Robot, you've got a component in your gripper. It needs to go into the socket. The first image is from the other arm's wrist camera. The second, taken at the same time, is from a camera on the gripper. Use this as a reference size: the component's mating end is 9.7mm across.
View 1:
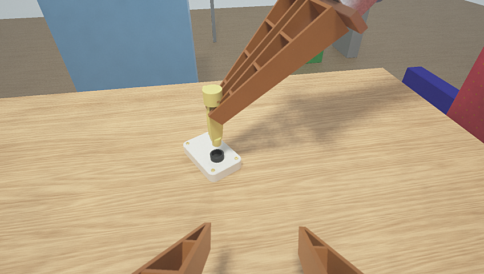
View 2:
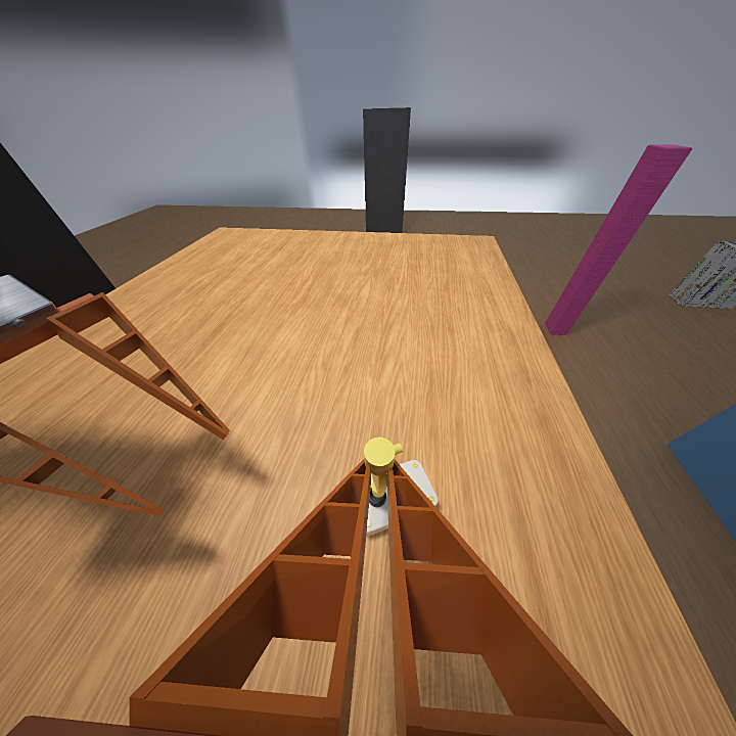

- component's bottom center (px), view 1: (216, 144)
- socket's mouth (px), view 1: (216, 153)
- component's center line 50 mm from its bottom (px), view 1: (213, 101)
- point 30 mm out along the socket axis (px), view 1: (214, 130)
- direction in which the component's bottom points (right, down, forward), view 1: [0.01, 0.78, 0.62]
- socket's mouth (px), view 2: (376, 494)
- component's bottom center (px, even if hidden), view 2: (378, 490)
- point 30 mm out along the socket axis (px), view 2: (377, 479)
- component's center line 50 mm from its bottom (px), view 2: (379, 460)
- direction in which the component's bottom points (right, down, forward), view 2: [0.02, 0.69, 0.73]
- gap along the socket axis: 11.5 mm
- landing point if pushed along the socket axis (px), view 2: (378, 495)
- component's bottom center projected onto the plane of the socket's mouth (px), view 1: (217, 152)
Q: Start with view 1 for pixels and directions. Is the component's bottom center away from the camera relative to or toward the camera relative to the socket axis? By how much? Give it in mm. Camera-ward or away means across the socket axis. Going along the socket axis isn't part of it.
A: away, 1.2 mm
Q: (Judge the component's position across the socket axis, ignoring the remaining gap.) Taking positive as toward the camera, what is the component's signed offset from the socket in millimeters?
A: -1.2 mm
